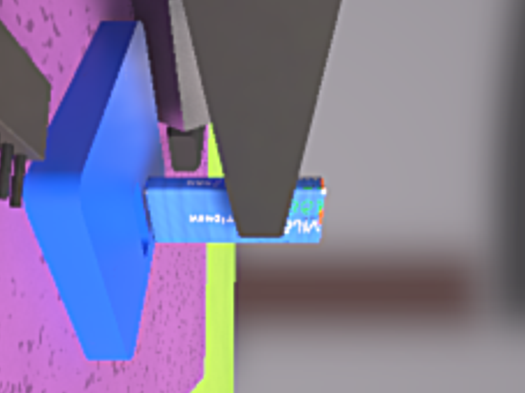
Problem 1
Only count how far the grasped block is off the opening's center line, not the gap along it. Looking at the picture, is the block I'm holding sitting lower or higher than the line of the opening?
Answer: higher
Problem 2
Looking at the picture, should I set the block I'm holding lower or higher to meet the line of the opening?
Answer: lower
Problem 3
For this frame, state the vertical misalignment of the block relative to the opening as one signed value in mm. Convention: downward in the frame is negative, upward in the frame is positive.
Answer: +3.1 mm
